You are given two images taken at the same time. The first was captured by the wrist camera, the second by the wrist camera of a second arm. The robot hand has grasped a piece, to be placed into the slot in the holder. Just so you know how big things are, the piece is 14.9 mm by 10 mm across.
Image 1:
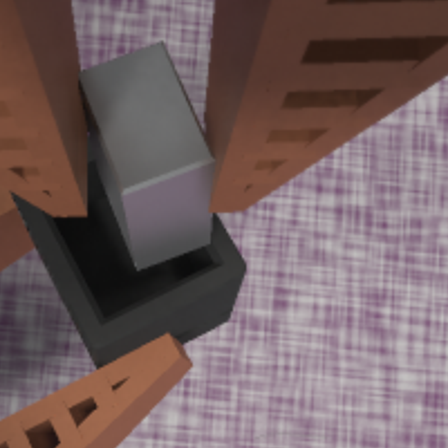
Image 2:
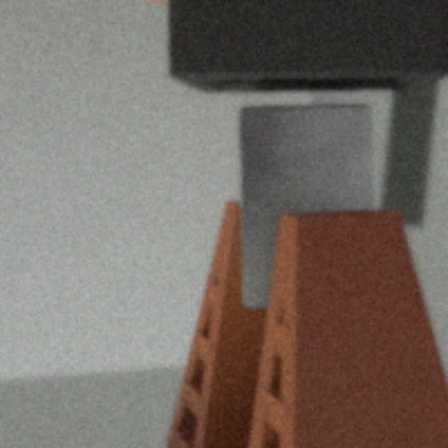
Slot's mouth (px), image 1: x=123, y=221
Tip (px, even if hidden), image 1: x=153, y=208
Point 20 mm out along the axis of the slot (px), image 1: x=114, y=145
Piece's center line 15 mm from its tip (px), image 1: x=146, y=151
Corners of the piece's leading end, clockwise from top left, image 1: x=102, y=175, x=166, y=151, x=205, y=243, x=138, y=268
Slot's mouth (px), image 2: x=311, y=85
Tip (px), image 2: x=301, y=108
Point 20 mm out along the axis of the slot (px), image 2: x=313, y=261
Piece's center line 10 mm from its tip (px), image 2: x=303, y=192
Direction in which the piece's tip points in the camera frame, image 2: [-0.03, -1.00, 0.04]
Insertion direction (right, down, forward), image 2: [-0.01, -1.00, 0.01]
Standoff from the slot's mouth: 2.4 mm
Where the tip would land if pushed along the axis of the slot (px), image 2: x=301, y=87
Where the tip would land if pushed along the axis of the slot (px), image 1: x=153, y=216

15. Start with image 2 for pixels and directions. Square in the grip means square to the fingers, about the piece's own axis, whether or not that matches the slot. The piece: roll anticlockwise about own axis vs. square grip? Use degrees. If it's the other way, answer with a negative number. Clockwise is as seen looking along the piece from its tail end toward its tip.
+19

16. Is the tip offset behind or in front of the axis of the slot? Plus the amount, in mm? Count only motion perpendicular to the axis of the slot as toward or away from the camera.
3.9 mm behind

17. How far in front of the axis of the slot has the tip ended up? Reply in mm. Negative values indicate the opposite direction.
-3.9

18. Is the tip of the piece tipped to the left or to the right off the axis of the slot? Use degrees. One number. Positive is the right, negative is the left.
-1

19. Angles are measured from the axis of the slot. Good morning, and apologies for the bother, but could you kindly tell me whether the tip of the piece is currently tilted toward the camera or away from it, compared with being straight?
Away

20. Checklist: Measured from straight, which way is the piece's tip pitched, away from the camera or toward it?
The tip is pitched 2° away from the camera.

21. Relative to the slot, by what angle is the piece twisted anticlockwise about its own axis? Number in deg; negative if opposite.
-7
